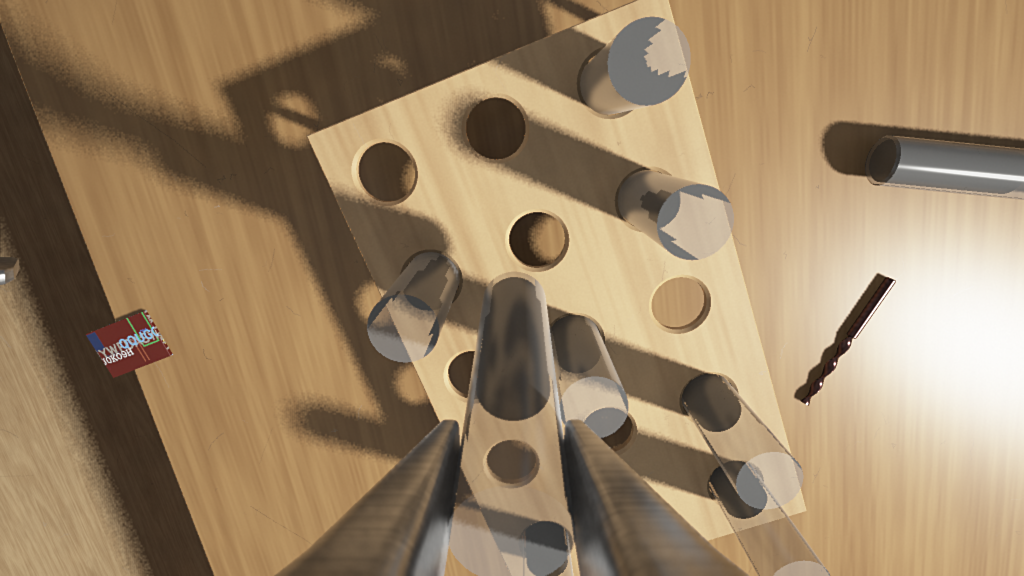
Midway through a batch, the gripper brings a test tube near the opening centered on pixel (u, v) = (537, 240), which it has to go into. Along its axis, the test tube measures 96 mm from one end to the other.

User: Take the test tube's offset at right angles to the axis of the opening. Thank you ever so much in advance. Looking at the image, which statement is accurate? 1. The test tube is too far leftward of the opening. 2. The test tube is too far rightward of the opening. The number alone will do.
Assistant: 1
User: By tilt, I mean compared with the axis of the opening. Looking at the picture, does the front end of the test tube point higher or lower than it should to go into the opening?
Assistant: higher
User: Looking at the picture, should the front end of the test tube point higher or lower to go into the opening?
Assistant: lower
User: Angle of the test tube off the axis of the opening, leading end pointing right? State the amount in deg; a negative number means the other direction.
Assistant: 0
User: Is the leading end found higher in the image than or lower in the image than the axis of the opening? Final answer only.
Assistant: lower
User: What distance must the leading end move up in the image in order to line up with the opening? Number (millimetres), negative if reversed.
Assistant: +14.1
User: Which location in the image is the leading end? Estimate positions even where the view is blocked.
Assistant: [514, 299]
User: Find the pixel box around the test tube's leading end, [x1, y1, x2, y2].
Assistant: [486, 273, 542, 325]
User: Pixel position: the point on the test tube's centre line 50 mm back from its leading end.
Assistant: [513, 381]
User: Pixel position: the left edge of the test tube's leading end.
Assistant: [486, 299]
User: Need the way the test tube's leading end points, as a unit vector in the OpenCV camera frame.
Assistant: [0.01, -0.37, 0.93]
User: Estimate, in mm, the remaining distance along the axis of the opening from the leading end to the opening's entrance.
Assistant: Hard to tell when looking along the axis: roughly 15 to 36 mm. A side view would settle it.
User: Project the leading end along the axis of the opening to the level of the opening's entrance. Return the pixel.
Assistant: [514, 277]
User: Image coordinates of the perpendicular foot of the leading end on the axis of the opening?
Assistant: [540, 257]
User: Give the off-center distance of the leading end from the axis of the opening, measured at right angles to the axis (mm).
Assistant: 16.4 mm
